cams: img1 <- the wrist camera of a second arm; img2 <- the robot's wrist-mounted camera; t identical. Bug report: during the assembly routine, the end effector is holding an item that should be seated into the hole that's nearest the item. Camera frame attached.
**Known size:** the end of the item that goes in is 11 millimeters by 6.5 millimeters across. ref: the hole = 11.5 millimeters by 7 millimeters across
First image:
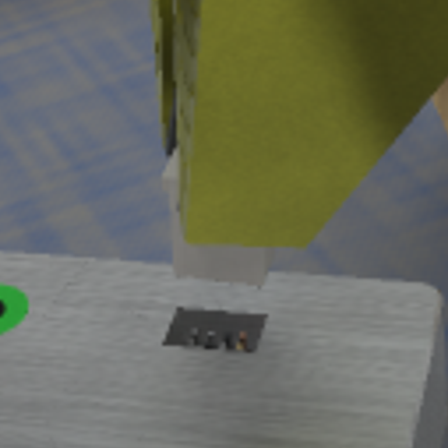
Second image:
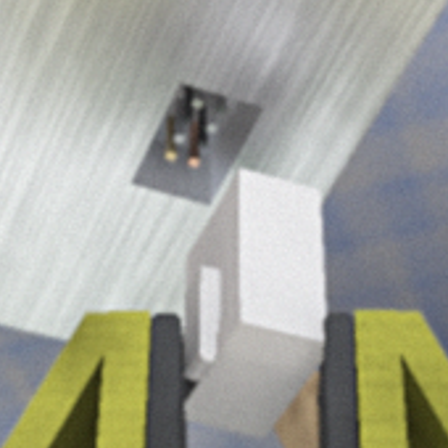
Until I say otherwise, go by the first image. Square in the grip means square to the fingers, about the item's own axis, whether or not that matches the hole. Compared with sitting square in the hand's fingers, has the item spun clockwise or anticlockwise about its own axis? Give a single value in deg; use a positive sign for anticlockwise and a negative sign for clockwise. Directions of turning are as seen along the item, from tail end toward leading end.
-23
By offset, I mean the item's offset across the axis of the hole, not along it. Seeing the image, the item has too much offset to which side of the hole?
The right
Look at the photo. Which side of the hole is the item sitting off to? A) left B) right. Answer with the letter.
B
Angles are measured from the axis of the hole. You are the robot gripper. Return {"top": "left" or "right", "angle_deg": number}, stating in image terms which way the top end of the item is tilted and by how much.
{"top": "right", "angle_deg": 4}
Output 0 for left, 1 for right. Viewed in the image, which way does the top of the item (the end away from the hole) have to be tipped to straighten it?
0
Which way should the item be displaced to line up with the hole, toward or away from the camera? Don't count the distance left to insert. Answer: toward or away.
toward
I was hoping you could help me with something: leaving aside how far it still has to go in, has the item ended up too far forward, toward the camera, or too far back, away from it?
back
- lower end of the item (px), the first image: (224, 266)
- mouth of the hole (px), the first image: (215, 329)
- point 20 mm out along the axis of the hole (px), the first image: (198, 196)
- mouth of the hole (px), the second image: (195, 146)
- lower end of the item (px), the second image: (251, 221)
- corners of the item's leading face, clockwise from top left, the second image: (239, 165), (319, 187), (262, 272), (186, 253)
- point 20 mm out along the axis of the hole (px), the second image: (193, 343)
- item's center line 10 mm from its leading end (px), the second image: (252, 325)
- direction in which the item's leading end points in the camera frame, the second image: [-0.02, -0.74, 0.68]
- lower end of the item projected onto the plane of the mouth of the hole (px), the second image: (250, 167)
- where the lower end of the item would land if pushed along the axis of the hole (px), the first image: (229, 304)
